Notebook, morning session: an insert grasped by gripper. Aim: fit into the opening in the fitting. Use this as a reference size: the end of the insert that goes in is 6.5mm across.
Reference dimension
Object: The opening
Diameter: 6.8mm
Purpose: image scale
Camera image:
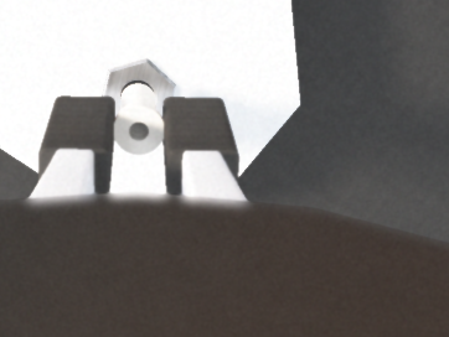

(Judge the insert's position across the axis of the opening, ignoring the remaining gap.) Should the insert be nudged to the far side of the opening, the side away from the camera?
Yes
